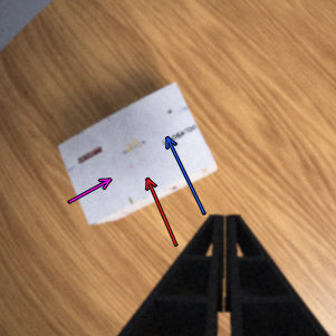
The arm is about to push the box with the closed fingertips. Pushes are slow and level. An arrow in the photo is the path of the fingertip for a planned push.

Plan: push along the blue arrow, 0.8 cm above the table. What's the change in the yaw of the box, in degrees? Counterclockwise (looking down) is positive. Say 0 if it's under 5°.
33
